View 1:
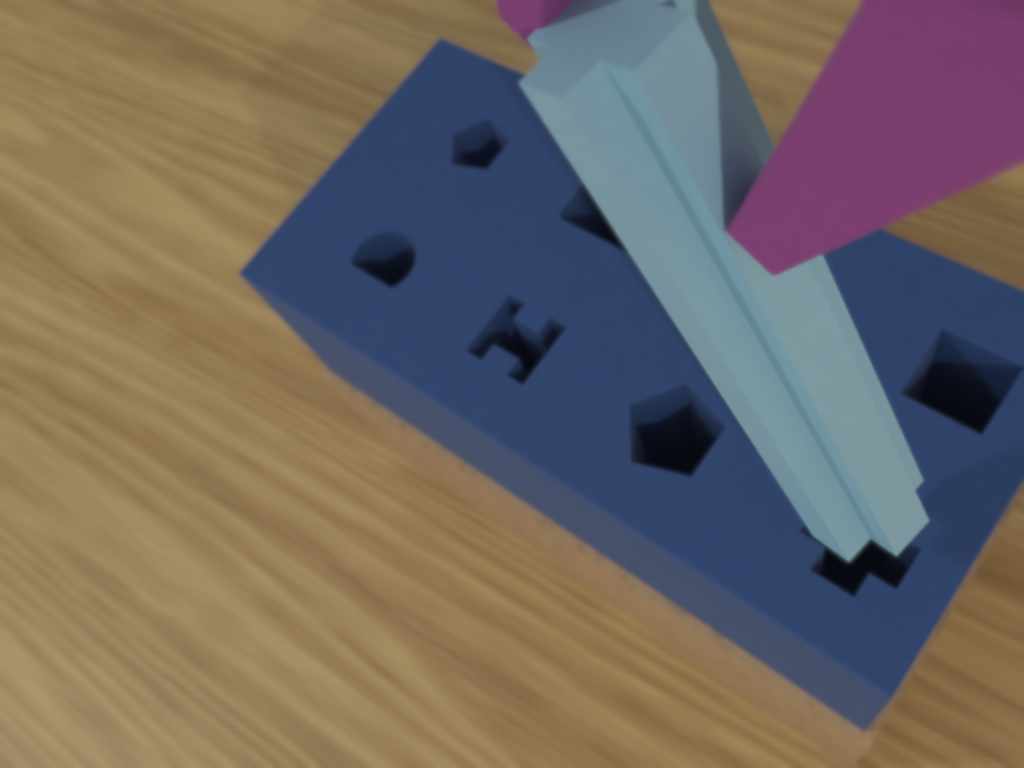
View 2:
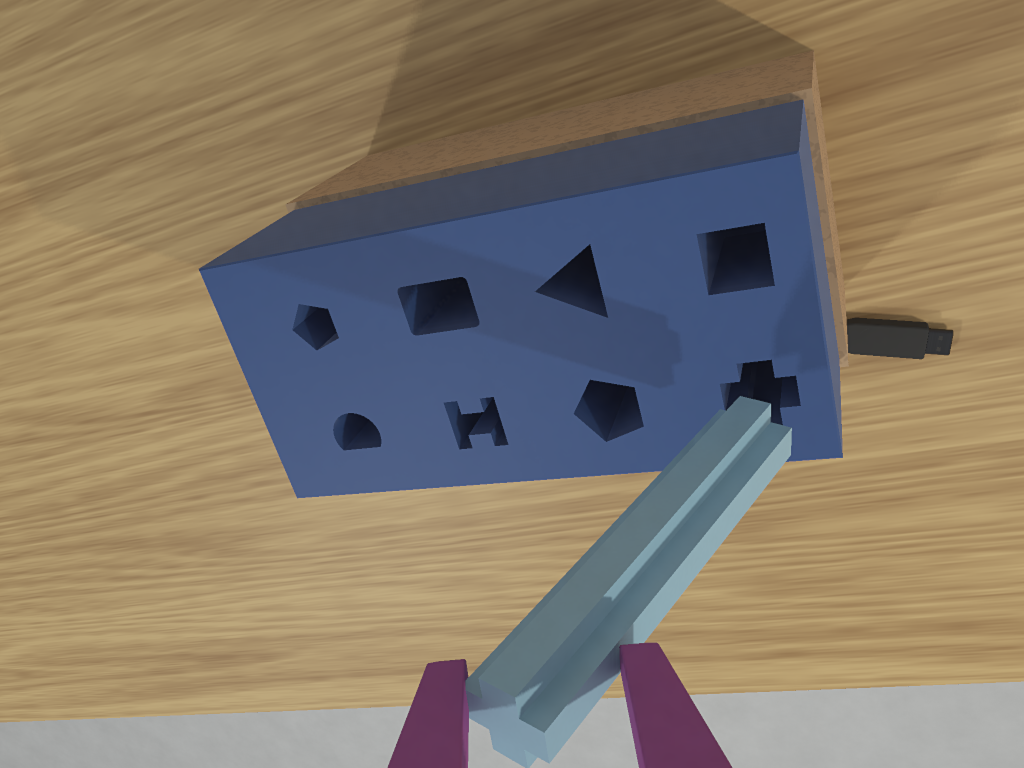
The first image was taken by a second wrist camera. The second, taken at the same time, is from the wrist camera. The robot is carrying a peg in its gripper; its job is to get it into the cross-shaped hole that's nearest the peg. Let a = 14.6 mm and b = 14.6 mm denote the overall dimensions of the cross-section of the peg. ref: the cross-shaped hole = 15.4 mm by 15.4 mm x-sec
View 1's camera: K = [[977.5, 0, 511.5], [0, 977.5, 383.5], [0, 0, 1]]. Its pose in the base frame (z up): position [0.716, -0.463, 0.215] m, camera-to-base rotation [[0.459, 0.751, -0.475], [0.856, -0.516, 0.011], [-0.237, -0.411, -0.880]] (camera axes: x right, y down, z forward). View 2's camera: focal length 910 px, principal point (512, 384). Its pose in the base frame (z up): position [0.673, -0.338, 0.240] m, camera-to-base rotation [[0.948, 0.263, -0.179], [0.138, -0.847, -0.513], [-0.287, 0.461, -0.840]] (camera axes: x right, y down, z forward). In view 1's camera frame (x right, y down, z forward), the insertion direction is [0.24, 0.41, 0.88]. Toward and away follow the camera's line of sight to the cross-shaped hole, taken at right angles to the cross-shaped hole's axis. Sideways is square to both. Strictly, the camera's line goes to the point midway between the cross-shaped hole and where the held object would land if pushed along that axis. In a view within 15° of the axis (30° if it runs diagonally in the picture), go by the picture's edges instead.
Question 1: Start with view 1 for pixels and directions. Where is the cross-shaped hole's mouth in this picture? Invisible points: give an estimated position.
(859, 540)

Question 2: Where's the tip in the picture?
(867, 508)

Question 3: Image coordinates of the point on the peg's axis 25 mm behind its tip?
(811, 406)

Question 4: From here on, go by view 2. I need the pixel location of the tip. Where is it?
(755, 431)

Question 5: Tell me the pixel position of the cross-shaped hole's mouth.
(759, 394)

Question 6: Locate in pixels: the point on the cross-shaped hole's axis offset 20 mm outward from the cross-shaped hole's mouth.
(753, 444)

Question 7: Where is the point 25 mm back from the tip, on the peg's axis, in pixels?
(693, 502)

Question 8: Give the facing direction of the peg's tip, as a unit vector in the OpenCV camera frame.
[0.60, -0.47, 0.65]

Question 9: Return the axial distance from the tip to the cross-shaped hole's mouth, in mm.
15

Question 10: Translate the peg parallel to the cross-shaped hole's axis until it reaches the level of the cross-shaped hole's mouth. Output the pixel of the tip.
(759, 394)

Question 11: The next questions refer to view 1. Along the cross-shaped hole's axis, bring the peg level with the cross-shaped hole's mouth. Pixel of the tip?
(859, 539)

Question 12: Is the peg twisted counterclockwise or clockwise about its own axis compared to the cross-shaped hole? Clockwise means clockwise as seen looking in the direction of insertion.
Clockwise

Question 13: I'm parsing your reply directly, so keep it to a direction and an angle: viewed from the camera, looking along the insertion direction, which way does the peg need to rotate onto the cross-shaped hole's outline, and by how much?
counterclockwise 10.2°

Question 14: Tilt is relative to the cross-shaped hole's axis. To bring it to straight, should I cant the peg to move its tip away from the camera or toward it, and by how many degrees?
Tip away from the camera, 6.0°

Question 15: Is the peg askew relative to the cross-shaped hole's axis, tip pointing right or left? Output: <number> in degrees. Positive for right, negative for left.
+20.5

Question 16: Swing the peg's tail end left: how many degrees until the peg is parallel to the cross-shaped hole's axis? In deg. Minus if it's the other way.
-20.5

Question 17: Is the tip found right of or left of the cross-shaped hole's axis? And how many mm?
0 mm

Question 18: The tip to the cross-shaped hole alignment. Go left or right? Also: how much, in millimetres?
0 mm

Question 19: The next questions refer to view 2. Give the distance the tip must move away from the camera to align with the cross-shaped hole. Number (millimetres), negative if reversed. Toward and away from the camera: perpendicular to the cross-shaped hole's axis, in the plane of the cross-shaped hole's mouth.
0
